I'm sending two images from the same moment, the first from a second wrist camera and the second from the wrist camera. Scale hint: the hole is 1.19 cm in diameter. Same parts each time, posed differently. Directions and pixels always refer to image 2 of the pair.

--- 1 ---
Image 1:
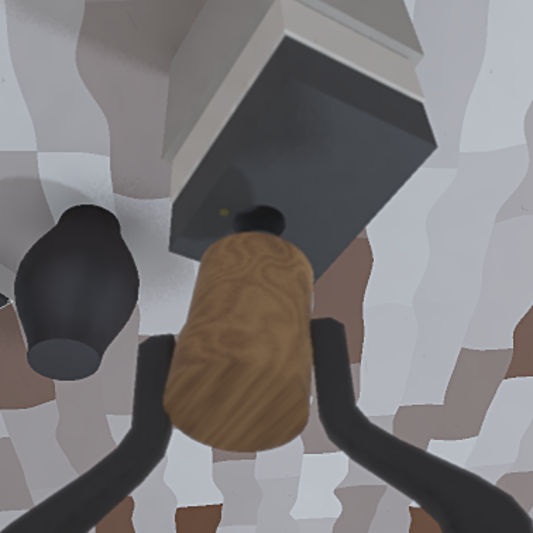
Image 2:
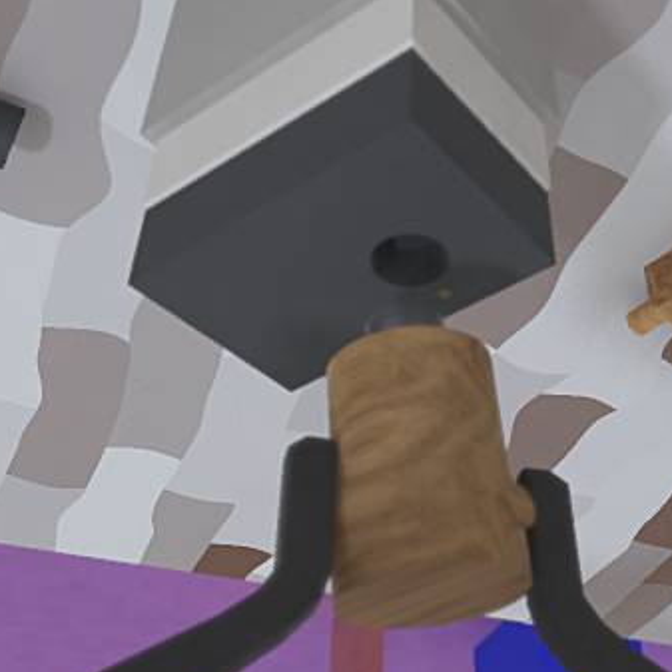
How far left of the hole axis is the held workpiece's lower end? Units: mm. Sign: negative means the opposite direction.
0.7
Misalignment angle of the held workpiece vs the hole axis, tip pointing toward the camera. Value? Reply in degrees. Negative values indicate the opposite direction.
7
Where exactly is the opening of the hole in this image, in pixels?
(410, 261)

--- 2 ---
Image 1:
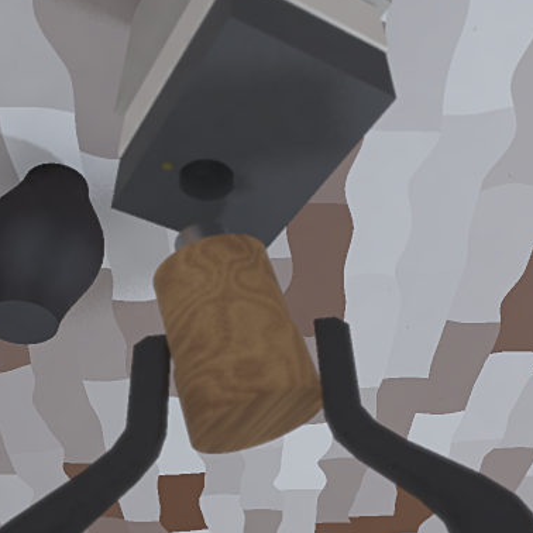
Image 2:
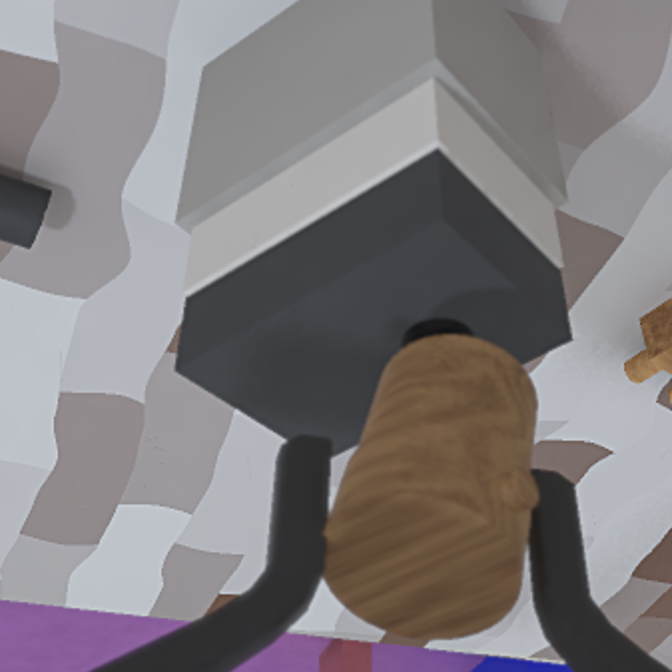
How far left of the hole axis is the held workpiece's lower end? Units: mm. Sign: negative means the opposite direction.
-4.0
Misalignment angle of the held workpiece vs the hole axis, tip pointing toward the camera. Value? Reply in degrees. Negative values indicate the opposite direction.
-15
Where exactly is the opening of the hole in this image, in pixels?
(438, 341)

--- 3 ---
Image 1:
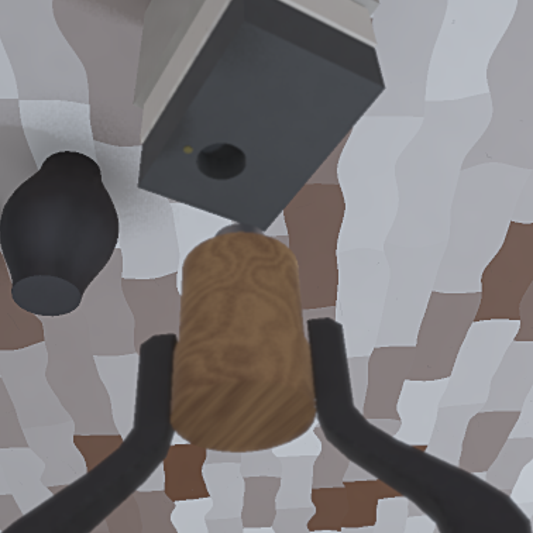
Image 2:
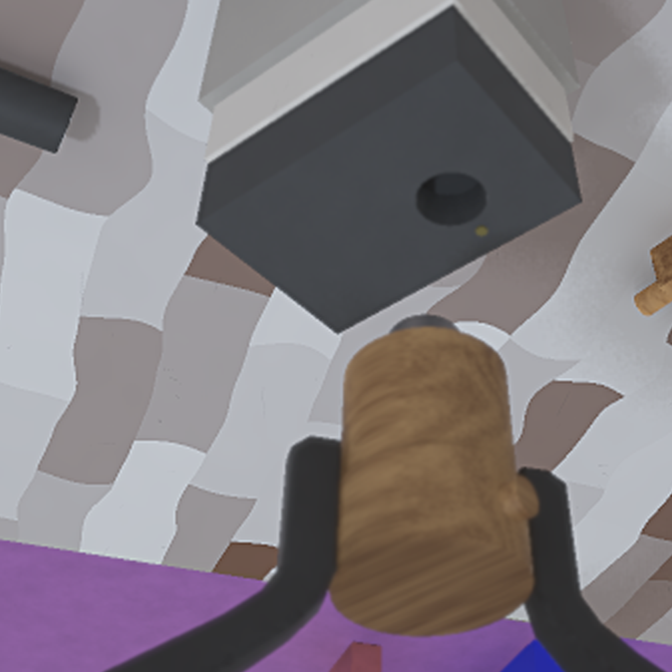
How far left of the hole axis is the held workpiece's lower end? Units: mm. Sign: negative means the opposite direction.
5.0
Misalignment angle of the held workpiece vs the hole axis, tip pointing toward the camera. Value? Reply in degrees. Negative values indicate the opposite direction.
0
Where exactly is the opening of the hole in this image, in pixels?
(451, 199)
